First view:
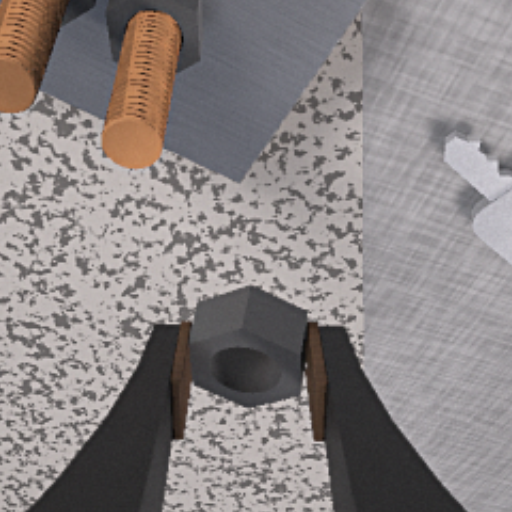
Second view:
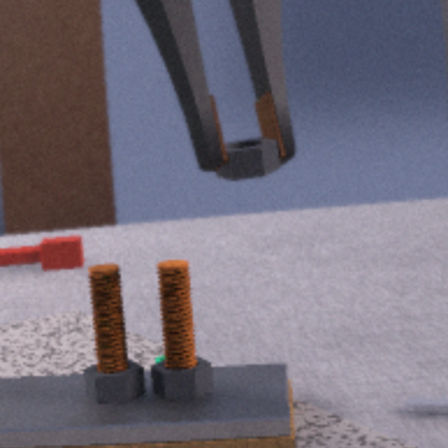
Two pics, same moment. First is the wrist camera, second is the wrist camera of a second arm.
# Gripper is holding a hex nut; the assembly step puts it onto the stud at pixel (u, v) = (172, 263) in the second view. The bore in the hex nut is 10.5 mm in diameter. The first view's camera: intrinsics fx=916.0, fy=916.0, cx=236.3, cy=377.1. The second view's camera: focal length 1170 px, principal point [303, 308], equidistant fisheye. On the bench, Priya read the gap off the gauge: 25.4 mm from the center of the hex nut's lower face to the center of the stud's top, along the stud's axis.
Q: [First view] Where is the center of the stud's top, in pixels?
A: [131, 145]
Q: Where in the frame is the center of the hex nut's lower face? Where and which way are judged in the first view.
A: [253, 326]
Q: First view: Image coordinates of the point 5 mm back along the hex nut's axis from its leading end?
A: [248, 352]
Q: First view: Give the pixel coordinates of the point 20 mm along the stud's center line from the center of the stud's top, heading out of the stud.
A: [113, 231]
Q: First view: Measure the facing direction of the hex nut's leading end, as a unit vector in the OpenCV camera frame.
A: [0.16, -0.78, 0.60]
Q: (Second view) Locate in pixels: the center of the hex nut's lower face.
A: [248, 173]
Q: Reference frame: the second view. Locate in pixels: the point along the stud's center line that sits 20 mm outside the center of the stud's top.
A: [167, 195]
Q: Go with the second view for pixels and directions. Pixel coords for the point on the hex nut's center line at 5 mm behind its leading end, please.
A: [246, 156]
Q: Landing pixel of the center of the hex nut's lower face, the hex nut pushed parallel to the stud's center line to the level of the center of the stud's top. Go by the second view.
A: [253, 259]
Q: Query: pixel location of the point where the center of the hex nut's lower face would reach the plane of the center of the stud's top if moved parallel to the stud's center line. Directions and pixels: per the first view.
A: [260, 212]
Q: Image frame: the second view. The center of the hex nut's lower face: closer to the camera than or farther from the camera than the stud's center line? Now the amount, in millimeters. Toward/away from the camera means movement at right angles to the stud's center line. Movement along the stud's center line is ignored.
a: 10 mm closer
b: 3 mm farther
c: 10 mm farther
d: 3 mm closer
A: d
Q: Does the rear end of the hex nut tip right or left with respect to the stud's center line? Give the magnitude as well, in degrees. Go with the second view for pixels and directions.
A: Left, 5°
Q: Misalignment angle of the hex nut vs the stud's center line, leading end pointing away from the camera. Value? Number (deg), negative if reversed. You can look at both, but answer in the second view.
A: 4
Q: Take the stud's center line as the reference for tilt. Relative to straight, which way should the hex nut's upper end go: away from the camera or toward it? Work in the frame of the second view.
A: Its upper end should go away from the camera.
